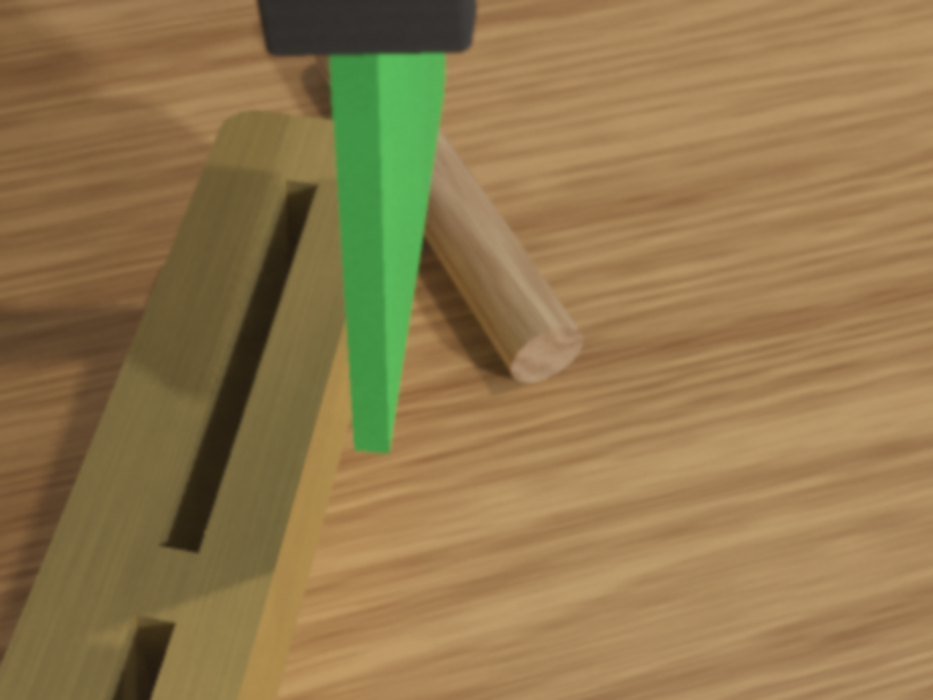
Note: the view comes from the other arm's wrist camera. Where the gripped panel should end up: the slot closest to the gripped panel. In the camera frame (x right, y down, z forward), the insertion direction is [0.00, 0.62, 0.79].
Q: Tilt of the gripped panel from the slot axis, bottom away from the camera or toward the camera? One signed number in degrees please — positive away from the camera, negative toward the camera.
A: -1.2
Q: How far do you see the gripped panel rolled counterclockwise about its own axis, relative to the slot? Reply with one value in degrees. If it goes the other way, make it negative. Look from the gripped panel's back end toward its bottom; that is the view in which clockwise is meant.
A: 3.8
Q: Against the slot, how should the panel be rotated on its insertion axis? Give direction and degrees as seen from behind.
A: Clockwise 3.8°
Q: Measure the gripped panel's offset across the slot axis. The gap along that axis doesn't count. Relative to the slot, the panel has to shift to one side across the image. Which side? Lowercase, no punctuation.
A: left
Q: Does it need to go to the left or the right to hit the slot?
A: left
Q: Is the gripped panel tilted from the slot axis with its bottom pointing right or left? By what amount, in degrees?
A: 3.1° right
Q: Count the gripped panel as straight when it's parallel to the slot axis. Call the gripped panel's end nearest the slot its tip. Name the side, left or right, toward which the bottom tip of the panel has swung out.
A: right
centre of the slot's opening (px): [246, 345]
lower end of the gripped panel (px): [404, 251]
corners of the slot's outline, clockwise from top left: [285, 179], [318, 184], [198, 553], [157, 545]
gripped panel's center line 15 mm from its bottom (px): [403, 165]
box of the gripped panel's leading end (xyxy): [353, 91, 444, 454]
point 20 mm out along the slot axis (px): [239, 245]
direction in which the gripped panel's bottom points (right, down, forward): [0.05, 0.63, 0.77]
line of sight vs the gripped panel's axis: 45.2°
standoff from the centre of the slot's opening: 15.5 mm
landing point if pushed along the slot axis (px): [399, 327]
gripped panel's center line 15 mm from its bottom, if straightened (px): [410, 167]
